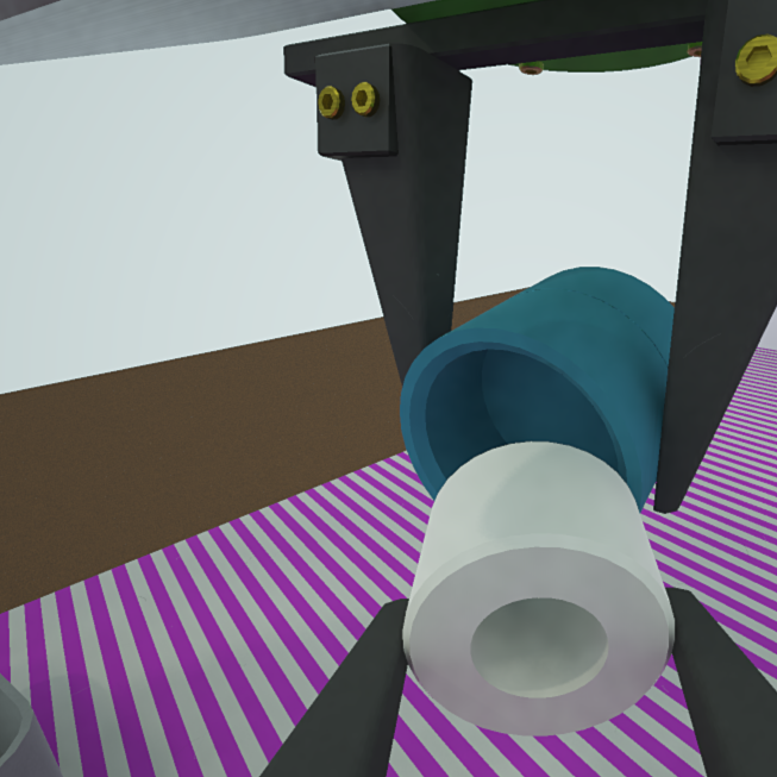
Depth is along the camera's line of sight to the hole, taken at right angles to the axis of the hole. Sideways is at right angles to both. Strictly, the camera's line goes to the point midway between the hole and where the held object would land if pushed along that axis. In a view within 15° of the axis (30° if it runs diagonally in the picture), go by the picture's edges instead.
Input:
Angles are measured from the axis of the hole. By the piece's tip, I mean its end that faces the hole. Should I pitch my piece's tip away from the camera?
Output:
No.
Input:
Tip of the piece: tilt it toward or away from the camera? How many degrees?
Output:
Toward, 19°
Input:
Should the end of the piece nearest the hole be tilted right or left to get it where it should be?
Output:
right
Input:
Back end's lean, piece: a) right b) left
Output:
a
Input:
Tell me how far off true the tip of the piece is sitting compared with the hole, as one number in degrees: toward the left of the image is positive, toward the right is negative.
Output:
22°
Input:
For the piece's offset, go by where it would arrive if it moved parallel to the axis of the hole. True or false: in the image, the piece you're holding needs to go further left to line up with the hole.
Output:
True
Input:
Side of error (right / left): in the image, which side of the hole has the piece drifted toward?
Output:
Right
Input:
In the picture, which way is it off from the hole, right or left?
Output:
right
